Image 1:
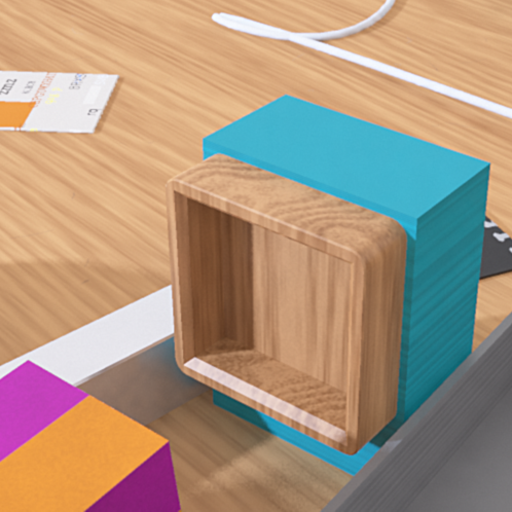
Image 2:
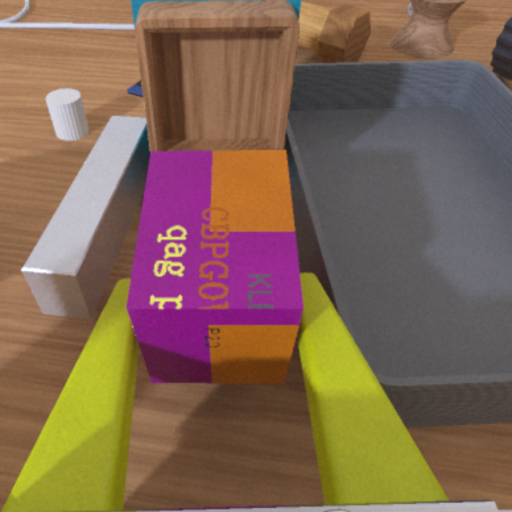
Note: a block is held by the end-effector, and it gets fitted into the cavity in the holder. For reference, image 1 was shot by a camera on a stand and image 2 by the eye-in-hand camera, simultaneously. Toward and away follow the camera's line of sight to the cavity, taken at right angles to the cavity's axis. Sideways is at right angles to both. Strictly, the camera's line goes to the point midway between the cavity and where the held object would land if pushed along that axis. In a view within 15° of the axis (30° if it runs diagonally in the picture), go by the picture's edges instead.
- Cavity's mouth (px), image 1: [260, 318]
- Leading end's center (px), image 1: [111, 470]
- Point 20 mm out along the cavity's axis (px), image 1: [201, 362]
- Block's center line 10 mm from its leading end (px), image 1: [73, 502]
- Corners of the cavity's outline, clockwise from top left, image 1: [180, 200], [345, 268], [340, 436], [189, 361]
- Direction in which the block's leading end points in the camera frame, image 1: [0.59, -0.46, 0.66]
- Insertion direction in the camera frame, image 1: [0.56, -0.40, 0.73]
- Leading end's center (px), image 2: [219, 201]
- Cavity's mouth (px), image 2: [217, 101]
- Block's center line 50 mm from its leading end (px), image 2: [216, 331]
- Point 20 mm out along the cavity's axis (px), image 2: [218, 128]
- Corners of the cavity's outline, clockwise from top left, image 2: [150, 34], [284, 33], [271, 155], [162, 156]
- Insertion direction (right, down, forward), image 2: [-0.02, -0.78, 0.62]
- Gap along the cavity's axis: 46.7 mm
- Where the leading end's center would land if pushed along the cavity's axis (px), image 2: [216, 128]
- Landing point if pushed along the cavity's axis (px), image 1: [259, 356]
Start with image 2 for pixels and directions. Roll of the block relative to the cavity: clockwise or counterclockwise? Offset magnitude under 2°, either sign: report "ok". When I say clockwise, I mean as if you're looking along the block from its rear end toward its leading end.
ok
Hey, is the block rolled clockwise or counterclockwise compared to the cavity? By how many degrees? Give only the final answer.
Counterclockwise, 1°
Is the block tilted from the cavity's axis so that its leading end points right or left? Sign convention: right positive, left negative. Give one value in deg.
3
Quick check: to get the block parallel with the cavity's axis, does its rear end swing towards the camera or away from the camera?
Towards
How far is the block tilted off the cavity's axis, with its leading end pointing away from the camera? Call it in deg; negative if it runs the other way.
-5
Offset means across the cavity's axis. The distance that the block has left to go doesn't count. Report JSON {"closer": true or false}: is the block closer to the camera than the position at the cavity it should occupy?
{"closer": false}
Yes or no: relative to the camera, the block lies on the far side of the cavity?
Yes
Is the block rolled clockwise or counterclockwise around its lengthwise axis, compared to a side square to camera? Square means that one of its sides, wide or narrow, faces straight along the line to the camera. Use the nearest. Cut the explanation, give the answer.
Counterclockwise
